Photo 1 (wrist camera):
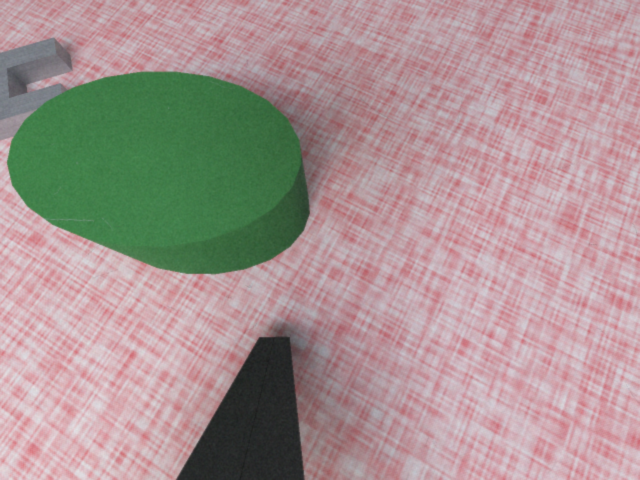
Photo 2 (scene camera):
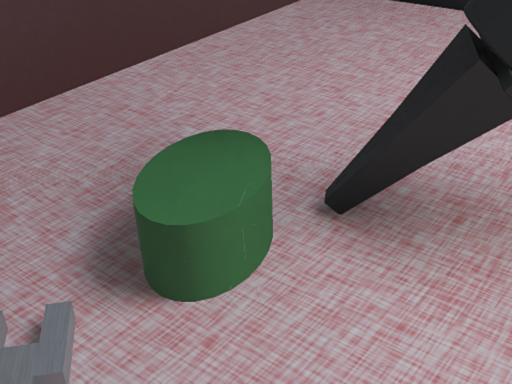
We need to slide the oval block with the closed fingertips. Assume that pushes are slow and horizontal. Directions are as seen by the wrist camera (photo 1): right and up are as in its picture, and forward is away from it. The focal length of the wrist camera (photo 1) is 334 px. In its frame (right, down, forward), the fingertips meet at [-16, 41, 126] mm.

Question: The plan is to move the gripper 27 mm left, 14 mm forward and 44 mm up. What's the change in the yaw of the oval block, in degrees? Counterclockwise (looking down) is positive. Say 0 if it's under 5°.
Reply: 0
